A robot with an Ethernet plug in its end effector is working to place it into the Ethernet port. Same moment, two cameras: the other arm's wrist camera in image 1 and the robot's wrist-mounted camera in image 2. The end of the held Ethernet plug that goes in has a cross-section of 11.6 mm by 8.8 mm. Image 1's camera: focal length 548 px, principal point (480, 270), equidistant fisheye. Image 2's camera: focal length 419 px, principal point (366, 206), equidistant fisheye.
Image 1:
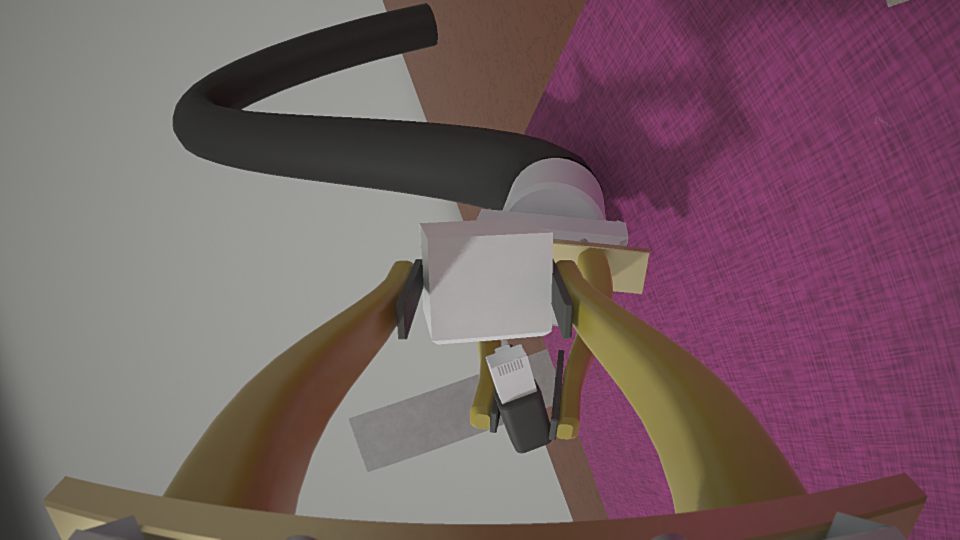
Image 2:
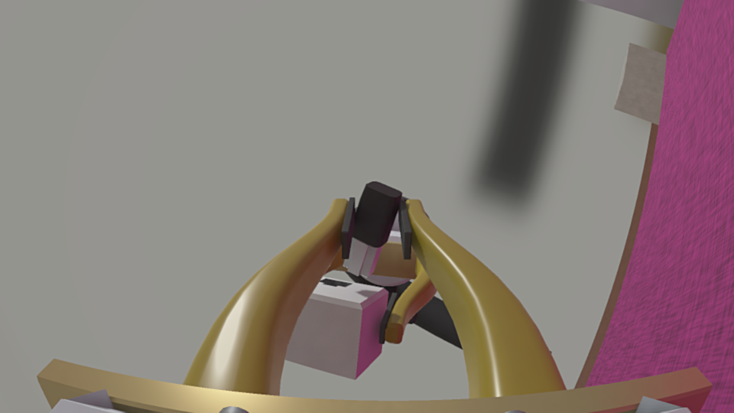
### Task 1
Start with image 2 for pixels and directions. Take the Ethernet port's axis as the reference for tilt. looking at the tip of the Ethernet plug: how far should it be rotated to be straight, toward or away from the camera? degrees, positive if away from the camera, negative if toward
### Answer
-17°
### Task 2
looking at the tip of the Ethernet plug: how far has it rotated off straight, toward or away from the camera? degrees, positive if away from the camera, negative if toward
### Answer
+17°
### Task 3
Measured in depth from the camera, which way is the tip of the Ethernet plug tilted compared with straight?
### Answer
Away from the camera
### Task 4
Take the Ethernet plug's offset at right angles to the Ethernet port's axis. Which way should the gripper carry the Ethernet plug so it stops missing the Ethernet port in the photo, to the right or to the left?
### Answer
It should carry it to the left.
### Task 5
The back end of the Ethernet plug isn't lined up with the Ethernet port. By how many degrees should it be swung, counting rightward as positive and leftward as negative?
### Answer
-11°
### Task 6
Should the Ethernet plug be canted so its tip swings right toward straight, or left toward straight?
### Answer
Right
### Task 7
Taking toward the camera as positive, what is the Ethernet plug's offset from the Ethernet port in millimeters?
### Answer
3 mm
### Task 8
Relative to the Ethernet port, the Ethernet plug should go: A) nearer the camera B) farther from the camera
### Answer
B
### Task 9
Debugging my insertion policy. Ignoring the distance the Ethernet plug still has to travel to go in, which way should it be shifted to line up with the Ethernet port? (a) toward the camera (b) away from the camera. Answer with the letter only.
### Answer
b
